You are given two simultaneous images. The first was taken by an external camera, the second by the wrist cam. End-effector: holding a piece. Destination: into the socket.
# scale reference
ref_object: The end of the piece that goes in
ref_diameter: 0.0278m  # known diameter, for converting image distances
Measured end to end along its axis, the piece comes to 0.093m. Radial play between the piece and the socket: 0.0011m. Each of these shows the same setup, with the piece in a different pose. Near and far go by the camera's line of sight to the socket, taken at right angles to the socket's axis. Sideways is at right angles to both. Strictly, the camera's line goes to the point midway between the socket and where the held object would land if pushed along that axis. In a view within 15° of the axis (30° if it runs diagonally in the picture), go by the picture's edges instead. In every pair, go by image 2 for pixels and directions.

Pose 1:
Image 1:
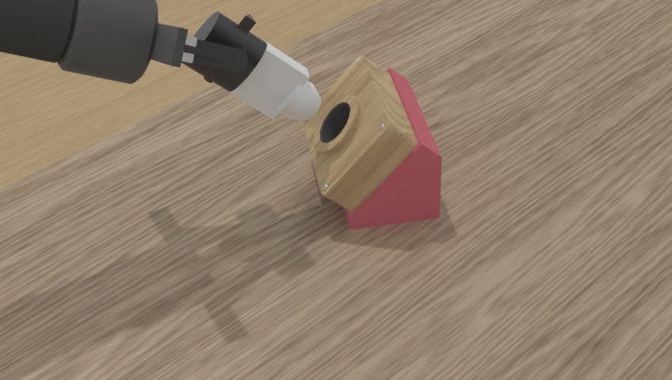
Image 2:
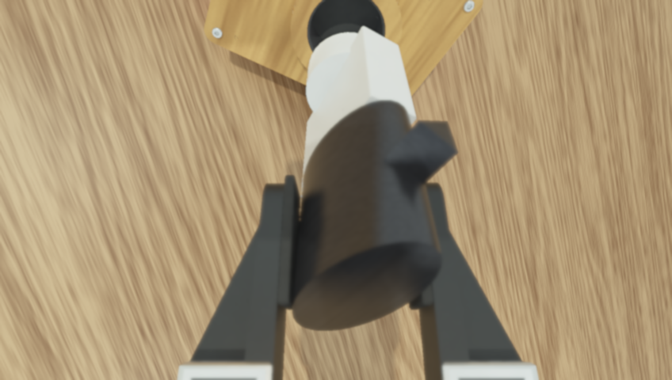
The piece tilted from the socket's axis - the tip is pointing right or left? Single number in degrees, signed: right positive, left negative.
0

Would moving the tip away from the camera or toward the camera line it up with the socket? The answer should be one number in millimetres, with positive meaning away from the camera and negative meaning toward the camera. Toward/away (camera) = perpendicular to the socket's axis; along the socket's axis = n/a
0

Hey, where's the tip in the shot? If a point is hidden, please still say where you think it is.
(347, 58)

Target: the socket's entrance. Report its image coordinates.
(346, 34)

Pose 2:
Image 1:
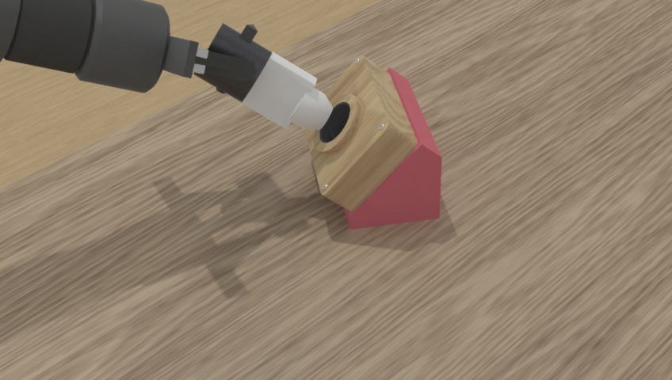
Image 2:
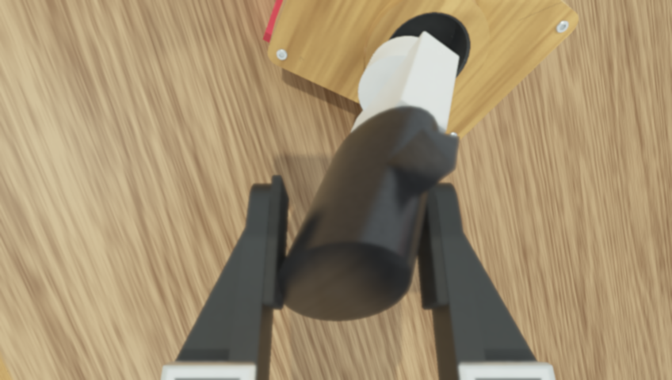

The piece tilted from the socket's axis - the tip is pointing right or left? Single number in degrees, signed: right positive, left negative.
16

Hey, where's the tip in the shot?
(411, 63)

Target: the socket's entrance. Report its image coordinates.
(425, 57)

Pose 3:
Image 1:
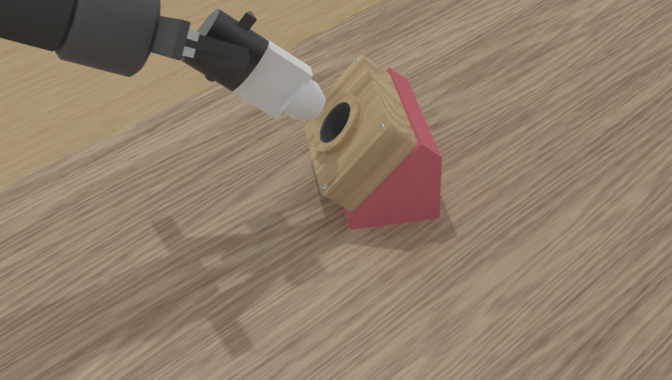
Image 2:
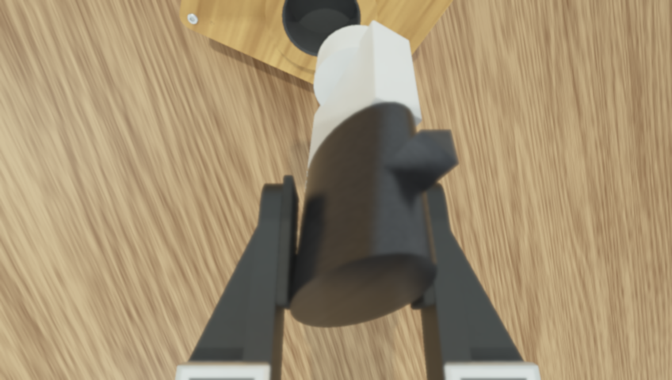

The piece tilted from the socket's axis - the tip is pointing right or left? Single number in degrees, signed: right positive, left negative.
3

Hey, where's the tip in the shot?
(357, 50)

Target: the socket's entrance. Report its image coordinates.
(321, 20)

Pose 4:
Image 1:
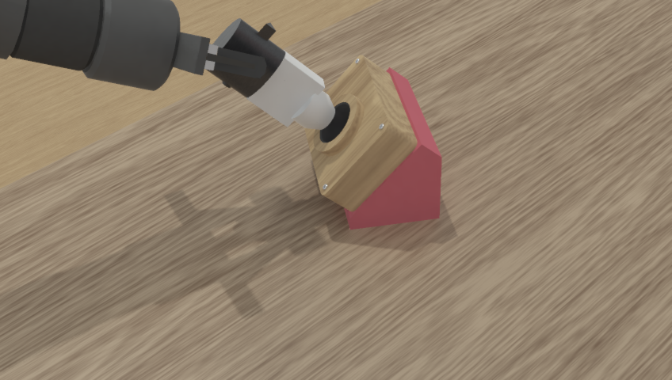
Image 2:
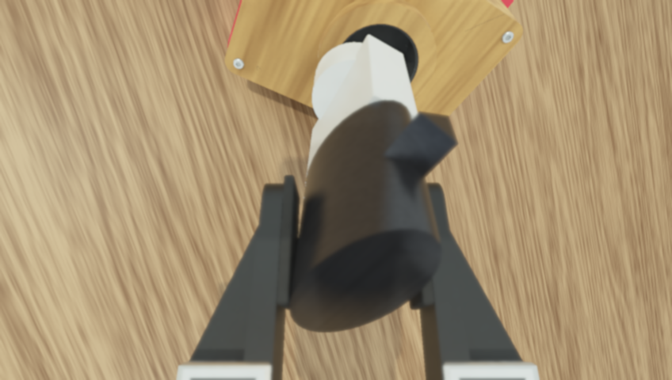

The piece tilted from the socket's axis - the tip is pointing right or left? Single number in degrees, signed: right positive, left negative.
1

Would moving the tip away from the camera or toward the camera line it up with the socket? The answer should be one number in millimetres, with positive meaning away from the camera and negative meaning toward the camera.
2

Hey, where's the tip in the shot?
(353, 69)

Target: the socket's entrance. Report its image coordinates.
(376, 66)
